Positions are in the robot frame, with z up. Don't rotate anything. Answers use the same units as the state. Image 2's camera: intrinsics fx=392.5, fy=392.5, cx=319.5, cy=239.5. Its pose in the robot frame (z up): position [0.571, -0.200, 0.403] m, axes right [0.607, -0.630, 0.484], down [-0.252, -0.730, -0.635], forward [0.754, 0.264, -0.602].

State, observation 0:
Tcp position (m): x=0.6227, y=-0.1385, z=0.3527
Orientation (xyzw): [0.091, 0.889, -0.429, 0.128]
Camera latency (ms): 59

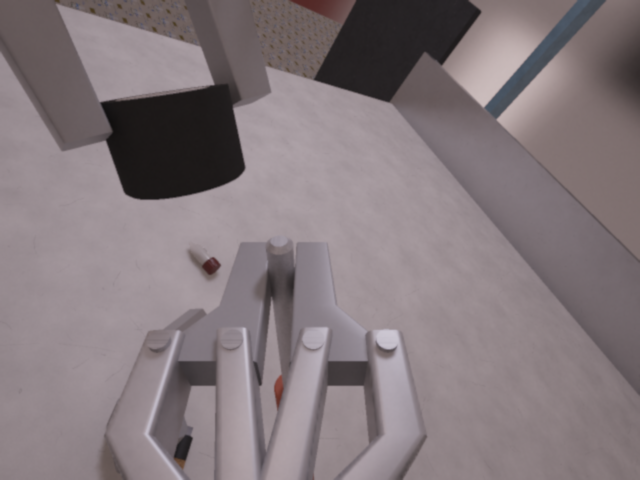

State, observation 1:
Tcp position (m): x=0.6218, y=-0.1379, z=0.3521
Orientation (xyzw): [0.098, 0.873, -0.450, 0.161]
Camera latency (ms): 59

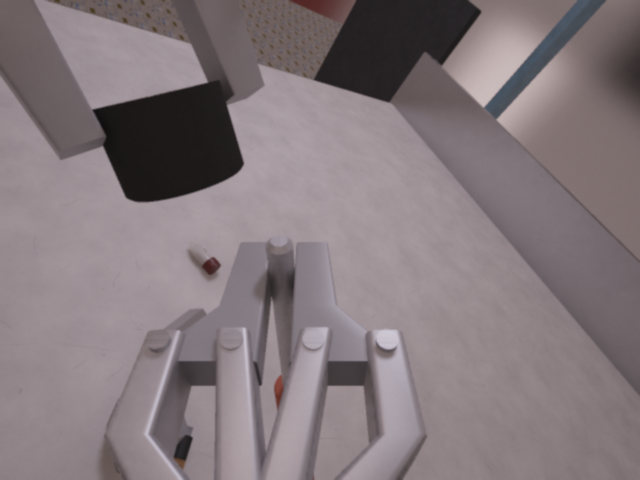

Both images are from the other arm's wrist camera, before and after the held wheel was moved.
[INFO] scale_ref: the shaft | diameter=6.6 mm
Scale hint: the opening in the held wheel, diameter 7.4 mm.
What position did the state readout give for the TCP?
x=0.6218, y=-0.1379, z=0.3521

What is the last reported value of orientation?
[0.098, 0.873, -0.450, 0.161]
